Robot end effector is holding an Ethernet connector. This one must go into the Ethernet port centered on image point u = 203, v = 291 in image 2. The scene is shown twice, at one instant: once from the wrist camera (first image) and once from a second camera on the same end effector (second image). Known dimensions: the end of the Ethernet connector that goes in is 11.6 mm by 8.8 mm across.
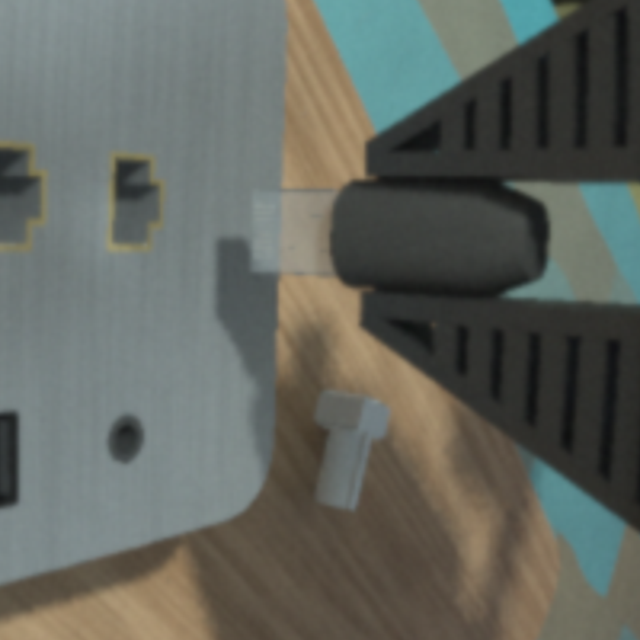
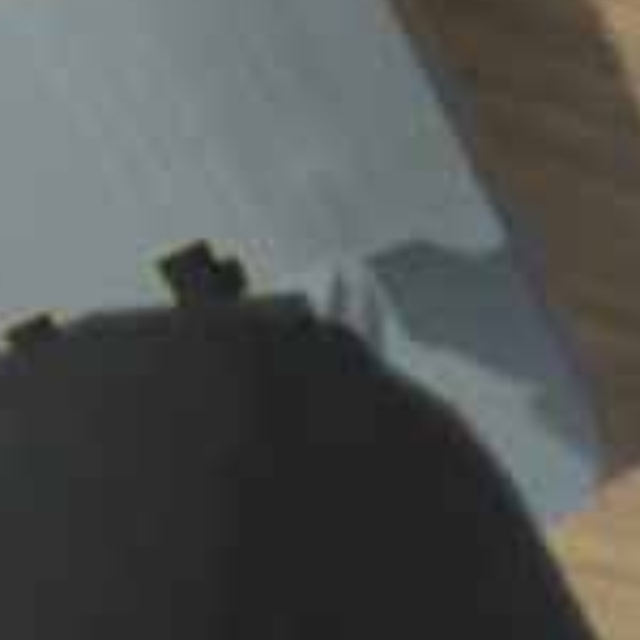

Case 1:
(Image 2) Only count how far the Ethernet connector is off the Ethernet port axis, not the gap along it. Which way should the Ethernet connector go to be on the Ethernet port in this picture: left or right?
left
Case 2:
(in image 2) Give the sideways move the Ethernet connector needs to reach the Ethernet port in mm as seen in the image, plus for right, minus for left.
-14.4 mm
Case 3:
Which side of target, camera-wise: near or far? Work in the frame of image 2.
Near.
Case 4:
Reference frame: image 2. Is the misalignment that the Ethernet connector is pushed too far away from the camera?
No
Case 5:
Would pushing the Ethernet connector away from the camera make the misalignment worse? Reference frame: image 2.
No
